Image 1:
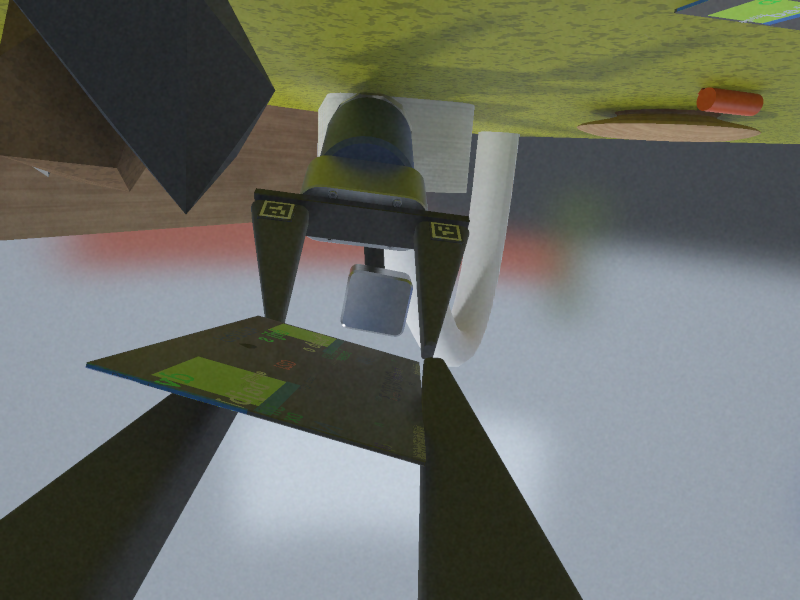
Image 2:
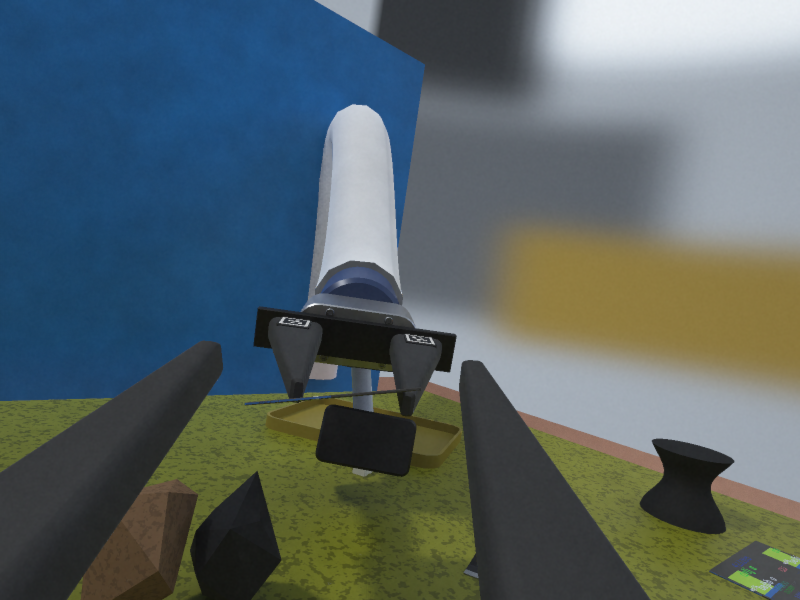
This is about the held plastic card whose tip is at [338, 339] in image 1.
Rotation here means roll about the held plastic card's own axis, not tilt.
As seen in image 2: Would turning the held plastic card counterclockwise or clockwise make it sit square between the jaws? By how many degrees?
clockwise, 12.0°
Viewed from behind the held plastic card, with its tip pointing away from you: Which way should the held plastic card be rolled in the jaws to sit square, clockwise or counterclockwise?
counterclockwise
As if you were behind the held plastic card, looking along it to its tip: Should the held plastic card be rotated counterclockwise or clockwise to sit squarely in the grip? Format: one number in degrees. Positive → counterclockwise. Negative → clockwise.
12.0
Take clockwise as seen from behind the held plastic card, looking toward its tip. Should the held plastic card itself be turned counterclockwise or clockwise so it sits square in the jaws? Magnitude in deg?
counterclockwise, 12.0°
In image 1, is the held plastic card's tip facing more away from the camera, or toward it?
away
